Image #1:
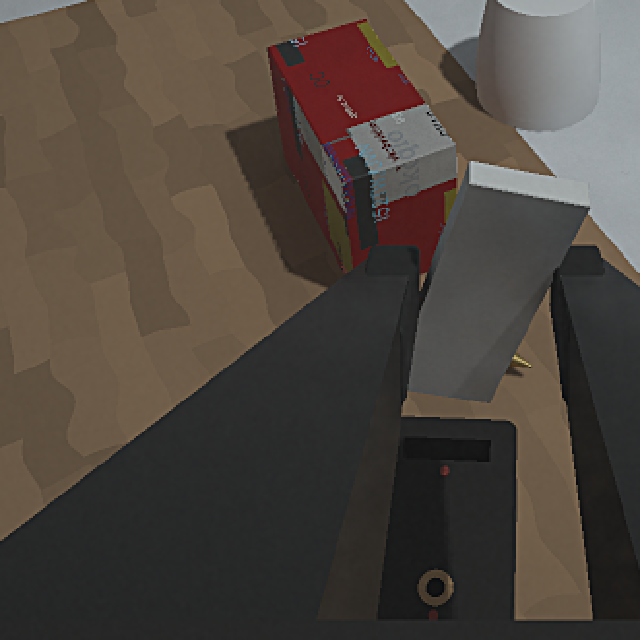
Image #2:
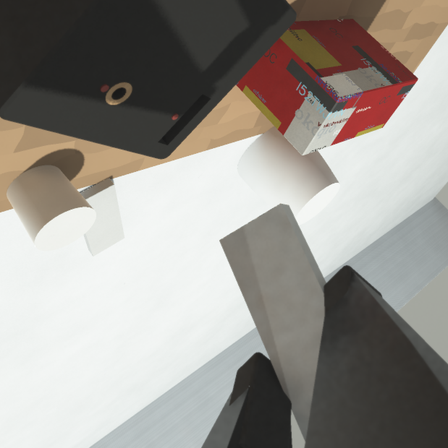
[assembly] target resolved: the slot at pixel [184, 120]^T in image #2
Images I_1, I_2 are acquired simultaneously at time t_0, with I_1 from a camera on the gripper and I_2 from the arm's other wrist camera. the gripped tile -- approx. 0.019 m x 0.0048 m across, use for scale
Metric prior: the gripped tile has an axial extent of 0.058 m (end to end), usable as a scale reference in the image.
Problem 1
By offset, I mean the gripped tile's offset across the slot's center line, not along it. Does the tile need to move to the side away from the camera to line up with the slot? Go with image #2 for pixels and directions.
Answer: Yes

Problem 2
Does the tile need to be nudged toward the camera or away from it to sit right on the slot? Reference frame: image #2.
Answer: Away from it

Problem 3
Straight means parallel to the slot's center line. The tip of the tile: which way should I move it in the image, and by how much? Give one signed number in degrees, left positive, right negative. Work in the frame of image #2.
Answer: 15°

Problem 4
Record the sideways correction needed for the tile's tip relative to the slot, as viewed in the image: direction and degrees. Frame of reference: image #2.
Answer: Left, 15°

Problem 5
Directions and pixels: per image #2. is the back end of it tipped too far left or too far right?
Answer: left

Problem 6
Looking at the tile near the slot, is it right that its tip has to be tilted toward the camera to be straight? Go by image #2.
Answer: No

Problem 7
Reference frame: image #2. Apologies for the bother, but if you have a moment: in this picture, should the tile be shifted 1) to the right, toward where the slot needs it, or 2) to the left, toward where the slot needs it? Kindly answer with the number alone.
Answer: 1
